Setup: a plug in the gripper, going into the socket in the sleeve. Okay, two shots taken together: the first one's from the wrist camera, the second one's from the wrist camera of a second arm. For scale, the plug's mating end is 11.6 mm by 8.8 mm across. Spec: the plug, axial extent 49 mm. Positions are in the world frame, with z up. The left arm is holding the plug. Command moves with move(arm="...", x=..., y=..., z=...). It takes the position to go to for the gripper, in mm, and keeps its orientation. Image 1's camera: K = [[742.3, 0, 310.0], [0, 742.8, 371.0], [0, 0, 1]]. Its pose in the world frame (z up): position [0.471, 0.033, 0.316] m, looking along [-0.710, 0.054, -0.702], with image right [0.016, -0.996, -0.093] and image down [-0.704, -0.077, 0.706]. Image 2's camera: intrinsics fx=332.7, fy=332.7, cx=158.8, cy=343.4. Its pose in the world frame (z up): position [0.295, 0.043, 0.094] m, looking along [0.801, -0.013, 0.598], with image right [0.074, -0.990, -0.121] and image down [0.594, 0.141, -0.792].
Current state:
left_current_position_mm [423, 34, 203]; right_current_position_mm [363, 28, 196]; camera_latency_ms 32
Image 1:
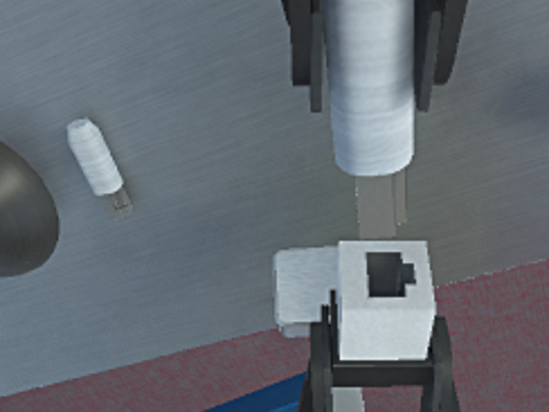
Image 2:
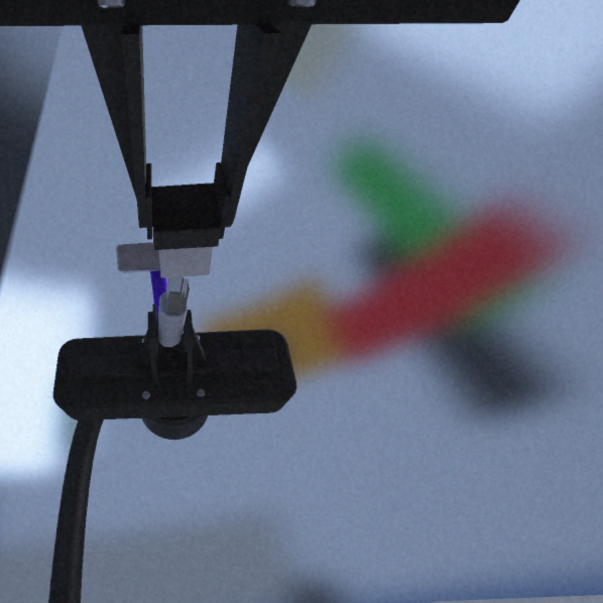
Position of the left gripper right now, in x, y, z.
[423, 34, 203]

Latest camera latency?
32 ms
